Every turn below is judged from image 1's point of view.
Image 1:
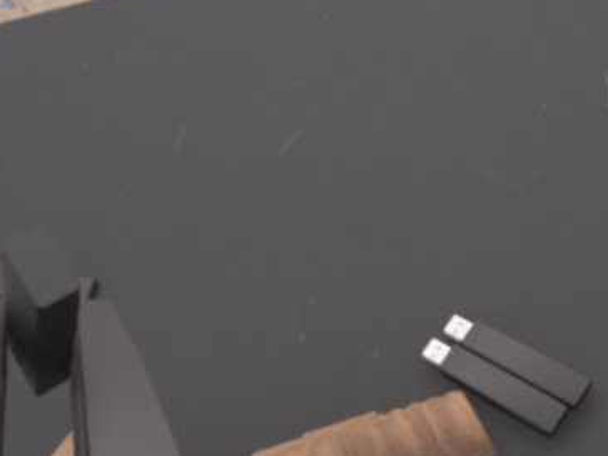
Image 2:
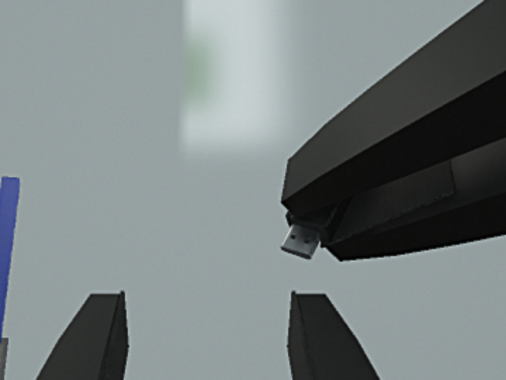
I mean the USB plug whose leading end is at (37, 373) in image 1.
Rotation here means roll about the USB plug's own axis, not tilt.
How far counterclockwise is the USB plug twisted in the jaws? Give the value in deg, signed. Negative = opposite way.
30
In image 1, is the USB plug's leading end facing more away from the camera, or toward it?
away
